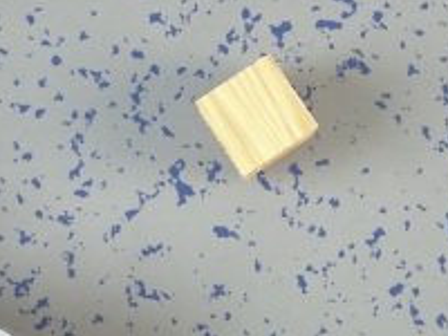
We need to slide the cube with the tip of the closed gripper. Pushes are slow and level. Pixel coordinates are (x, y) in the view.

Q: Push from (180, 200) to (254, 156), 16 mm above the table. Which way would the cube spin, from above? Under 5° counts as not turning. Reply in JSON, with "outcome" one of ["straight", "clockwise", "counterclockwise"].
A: {"outcome": "counterclockwise"}
